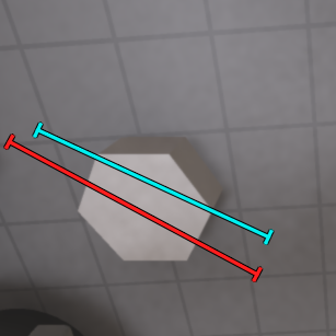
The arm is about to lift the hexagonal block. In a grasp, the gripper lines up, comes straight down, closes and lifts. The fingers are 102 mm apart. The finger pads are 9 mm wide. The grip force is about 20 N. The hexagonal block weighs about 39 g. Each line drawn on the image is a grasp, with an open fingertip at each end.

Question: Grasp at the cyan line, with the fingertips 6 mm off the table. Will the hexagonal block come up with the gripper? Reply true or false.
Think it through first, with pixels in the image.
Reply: Open fingertips: (37, 130) and (268, 237)
Way in: clear.
The fingers overlap it by 18 mm from their tips.
Width at the pads: 45 mm
Once gripped, the pads press on it head-on.
Weight: about 39 g
Center of mass: (154, 199), 3 mm horizontally from the middle of where it's gripped
The pads can hold that.
Answer: true
